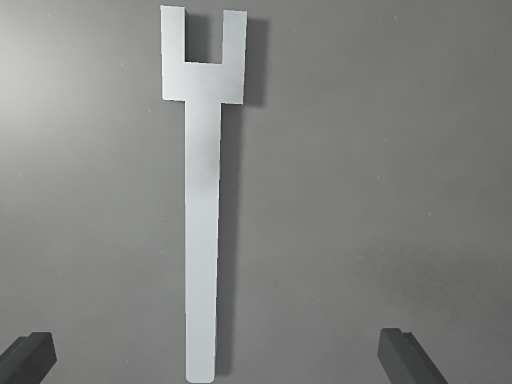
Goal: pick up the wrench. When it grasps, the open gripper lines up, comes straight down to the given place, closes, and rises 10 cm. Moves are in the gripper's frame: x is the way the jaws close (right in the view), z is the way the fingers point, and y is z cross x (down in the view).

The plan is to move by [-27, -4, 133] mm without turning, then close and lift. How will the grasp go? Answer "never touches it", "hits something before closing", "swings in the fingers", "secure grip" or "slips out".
secure grip
